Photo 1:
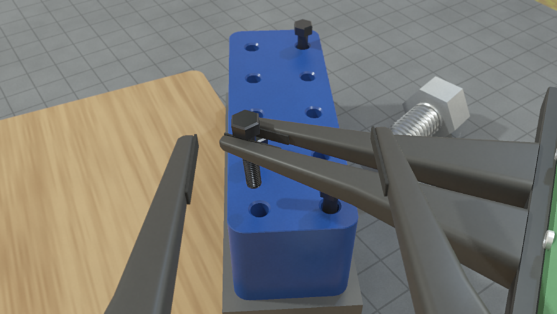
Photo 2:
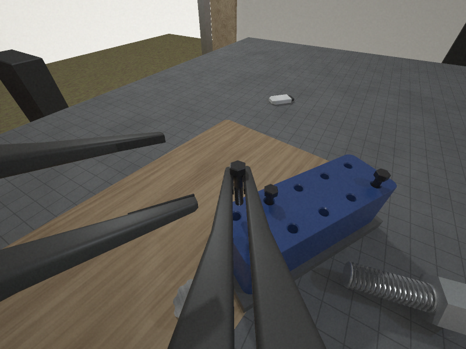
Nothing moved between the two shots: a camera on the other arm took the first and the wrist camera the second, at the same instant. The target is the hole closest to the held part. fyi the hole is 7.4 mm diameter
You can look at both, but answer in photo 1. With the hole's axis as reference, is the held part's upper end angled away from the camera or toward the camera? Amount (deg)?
toward, 1°
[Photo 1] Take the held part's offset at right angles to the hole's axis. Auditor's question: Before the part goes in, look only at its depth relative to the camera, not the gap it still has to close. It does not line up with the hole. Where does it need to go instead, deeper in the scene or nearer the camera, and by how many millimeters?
Nearer the camera, 3.6 mm
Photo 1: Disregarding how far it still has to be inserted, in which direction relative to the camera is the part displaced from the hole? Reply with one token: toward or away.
away
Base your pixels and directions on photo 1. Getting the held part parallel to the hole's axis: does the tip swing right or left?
left
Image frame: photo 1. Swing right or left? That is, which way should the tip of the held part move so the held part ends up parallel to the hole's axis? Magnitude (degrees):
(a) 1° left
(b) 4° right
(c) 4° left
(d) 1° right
c
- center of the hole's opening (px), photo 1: (259, 208)
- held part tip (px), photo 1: (254, 183)
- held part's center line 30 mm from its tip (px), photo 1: (245, 124)
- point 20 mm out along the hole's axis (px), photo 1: (258, 172)
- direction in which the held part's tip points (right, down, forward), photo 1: [0.06, 0.71, 0.70]
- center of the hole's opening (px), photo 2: (235, 215)
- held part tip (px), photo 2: (239, 202)
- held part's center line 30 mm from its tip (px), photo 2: (237, 168)
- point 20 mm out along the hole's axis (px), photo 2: (235, 197)
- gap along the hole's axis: 10.6 mm
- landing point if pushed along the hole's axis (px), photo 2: (238, 212)
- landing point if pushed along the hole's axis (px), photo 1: (254, 201)
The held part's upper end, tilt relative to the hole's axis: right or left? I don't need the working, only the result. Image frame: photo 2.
left
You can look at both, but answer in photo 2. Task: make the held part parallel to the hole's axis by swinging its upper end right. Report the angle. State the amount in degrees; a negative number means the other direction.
3
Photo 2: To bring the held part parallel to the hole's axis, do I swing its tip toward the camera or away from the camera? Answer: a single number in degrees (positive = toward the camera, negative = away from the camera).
-3
